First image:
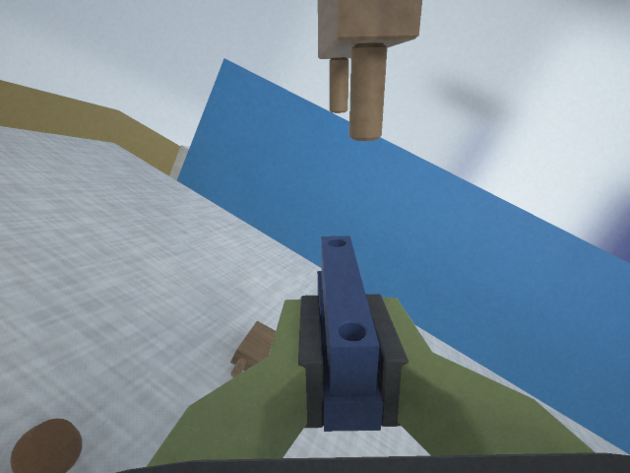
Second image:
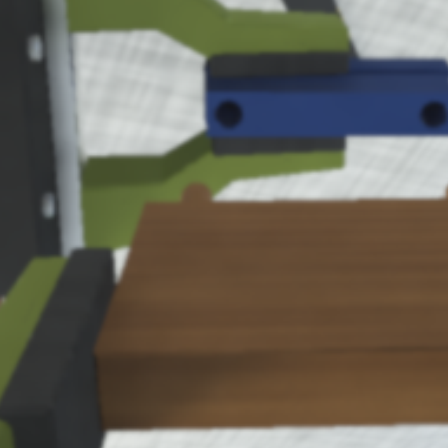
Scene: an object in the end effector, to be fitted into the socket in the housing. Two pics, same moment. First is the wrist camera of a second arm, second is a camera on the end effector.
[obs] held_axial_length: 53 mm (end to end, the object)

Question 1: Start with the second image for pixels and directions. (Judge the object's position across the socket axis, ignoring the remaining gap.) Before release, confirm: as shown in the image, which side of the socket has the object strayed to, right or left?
Left
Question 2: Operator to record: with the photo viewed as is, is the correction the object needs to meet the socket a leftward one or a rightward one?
Rightward
